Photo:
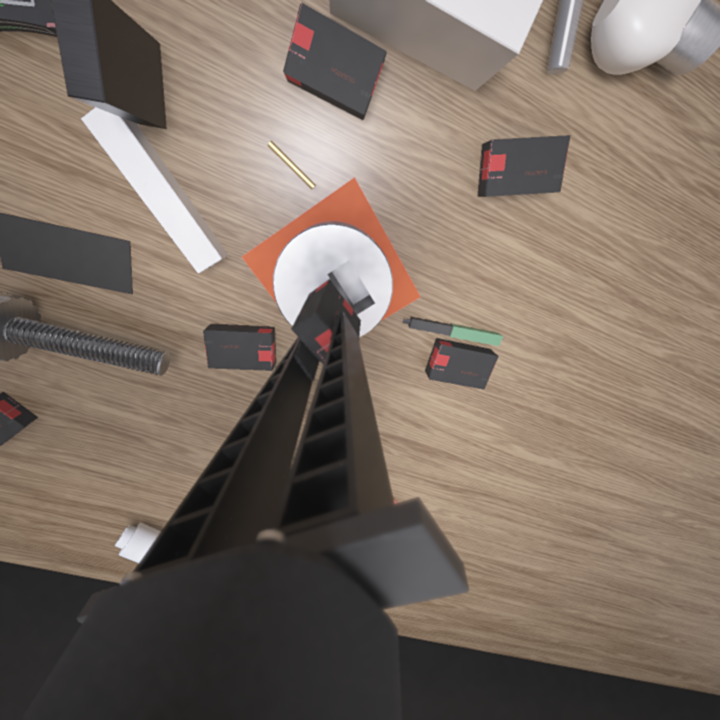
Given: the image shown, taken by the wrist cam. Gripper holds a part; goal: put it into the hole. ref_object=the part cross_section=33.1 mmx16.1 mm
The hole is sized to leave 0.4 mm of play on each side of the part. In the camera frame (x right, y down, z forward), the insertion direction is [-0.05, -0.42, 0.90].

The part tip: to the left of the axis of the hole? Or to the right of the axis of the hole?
Left

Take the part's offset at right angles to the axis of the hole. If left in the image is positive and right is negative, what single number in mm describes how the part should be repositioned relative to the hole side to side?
-10.7 mm

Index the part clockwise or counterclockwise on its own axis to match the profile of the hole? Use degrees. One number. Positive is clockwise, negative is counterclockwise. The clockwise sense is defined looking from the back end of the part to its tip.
4.1

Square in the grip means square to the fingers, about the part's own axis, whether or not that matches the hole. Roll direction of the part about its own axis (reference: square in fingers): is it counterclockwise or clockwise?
Counterclockwise

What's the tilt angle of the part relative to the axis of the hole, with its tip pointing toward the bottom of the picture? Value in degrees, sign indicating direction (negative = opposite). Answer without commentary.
-5.7

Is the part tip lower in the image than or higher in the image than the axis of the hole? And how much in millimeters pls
7.4 mm lower

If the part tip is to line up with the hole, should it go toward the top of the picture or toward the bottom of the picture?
Up

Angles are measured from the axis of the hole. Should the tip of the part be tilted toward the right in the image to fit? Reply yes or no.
no

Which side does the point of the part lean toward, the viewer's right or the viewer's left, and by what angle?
The viewer's right, 5.4°

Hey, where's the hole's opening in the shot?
(351, 289)

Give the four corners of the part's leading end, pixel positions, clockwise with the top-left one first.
(310, 293), (329, 280), (359, 319), (341, 331)

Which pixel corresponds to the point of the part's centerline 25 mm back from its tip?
(331, 323)

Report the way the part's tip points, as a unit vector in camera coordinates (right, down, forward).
[0.04, -0.51, 0.86]

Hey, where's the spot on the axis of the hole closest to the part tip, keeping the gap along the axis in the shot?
(352, 294)

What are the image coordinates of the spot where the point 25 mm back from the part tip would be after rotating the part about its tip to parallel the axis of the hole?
(335, 318)

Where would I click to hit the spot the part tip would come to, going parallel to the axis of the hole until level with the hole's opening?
(336, 300)

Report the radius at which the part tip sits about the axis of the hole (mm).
13.0
